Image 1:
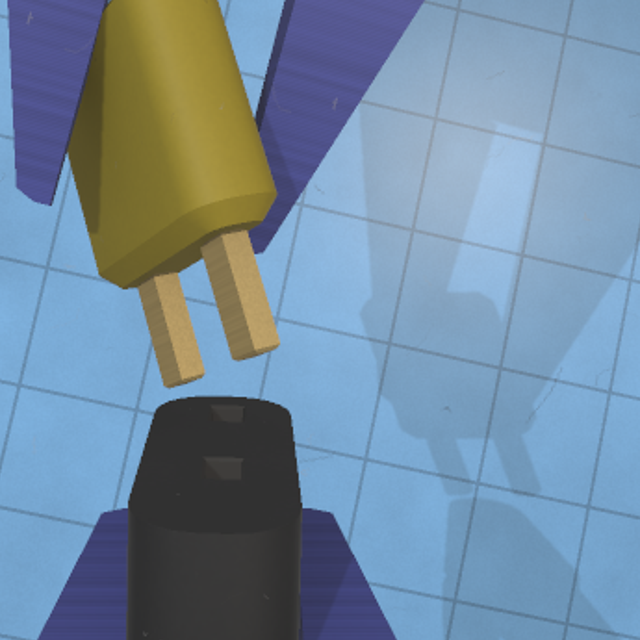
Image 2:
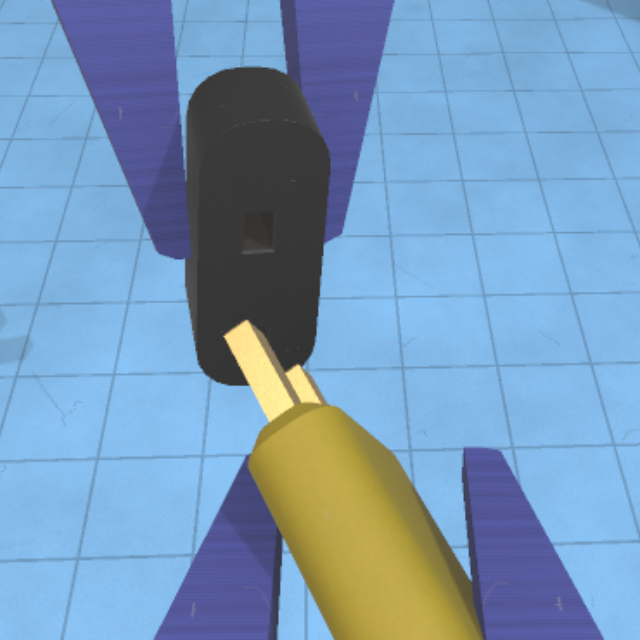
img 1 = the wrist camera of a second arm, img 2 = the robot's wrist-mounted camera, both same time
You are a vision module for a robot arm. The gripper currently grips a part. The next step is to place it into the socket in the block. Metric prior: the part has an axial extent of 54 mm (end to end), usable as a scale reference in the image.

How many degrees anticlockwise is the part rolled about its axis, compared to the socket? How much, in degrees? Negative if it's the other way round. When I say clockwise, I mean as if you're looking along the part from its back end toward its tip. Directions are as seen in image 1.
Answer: 32
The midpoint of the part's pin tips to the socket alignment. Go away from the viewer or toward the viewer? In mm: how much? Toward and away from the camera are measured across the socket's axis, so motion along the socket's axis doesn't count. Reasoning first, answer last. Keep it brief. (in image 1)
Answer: Image 1: tip at x=219, y=370, socket at x=225, y=438
Image 2: tip at x=269, y=354, socket at x=255, y=291
Let g be the gap along the axis, d the offset away from image 1's camera, and s the offset to the right in image 1
s ≈ -1.0 mm
In image 1 it looks 9.2 mm out along the axis: 0.95 g + 0.32 d = 9.2
In image 2 it looks 9.9 mm out along the axis: 0.62 g + 0.76 d - 0.17 s = 9.9
Solving: g = 7.4 mm, d = 6.8 mm
=> Toward, 6.8 mm
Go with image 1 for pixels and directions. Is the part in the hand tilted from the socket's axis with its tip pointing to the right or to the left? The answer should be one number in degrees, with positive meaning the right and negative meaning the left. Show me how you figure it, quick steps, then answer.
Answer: Tip at x=219, y=370
50 mm back along its center line: x=127, y=44
If it were straight, that would be at x=226, y=7
The difference has a component of 103.5 px to the left
At about 7.0 px/mm, that's 103.5 / 7.0 = 14.8 mm
Its back end leans asin(14.8 / 50) = 17° that way, so its tip points to the right
=> 17
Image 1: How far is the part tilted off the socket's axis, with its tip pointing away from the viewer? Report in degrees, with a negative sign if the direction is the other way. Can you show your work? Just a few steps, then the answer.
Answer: If it were straight, the part would be seen about 75° from end-on
It's seen about 93° from end-on
Its back end leans 93 - 75 = 18° away from the viewer, so its tip points toward the viewer
=> -18
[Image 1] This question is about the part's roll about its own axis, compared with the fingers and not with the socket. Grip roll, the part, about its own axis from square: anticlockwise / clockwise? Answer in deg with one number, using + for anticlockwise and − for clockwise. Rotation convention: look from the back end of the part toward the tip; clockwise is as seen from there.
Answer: 18
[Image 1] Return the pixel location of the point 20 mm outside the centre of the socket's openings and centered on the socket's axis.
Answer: x=228, y=290
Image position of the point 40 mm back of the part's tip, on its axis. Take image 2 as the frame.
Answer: x=403, y=596
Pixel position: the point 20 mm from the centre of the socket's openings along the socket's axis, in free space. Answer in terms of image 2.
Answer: x=278, y=377
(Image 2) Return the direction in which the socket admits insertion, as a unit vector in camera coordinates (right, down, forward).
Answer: [-0.25, -0.46, 0.85]
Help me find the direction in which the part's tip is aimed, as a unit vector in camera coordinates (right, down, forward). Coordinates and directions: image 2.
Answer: [-0.49, -0.66, 0.56]
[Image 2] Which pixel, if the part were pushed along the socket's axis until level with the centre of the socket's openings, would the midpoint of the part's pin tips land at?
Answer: x=261, y=323
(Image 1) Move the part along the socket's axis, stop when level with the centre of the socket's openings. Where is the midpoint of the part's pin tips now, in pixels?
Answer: x=218, y=422
